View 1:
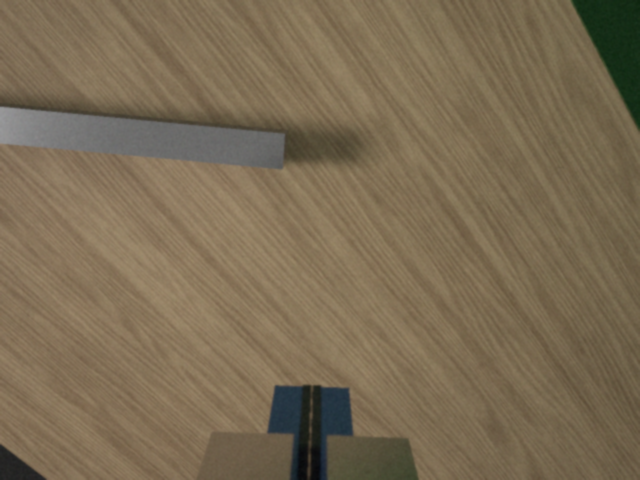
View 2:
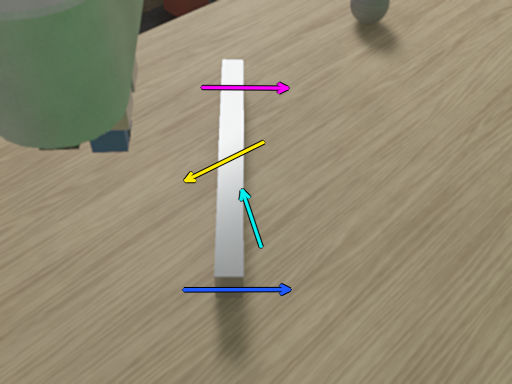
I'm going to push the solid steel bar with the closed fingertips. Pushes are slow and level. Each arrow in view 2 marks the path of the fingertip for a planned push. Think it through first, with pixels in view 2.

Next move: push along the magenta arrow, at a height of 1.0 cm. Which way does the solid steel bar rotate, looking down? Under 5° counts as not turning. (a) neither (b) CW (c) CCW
Center of mass: [231, 158]
Path: [202, 87] to [287, 88]
Looking along the push, its line passes 10.8 cm left of the center of mass.
Pushing on the left turns it clockwise.
Answer: b
